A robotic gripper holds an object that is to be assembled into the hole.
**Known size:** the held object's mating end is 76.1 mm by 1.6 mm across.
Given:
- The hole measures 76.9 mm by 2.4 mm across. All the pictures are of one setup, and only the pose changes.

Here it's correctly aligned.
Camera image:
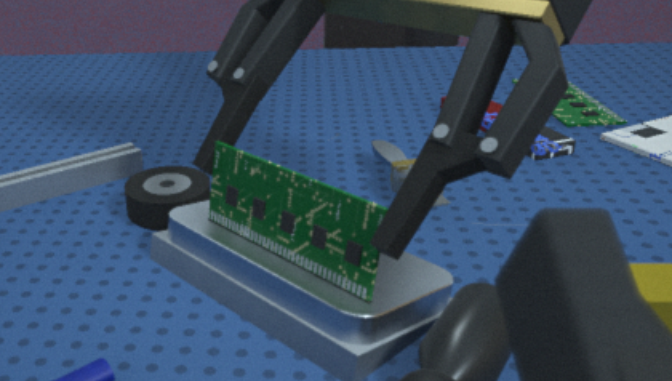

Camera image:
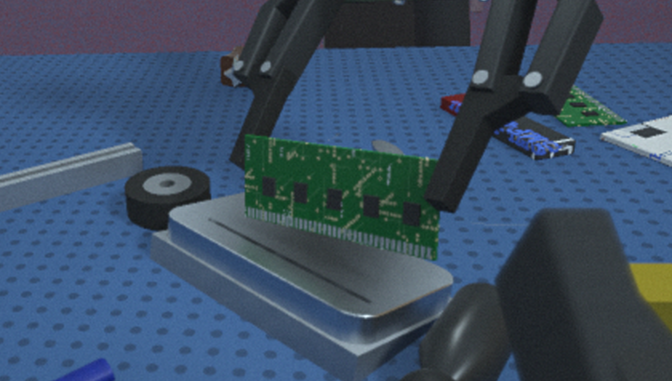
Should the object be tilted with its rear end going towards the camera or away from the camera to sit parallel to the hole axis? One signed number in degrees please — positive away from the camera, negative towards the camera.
-5.3

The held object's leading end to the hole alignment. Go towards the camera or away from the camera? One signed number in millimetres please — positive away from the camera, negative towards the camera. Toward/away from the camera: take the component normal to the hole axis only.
+0.5

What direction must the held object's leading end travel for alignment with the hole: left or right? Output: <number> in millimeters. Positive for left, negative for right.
+15.6

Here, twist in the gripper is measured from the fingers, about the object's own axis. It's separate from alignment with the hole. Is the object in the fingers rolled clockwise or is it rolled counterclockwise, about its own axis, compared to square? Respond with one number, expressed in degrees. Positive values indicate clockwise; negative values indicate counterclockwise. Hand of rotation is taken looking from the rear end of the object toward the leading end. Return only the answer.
-4.5
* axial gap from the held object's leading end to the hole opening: 10.4 mm
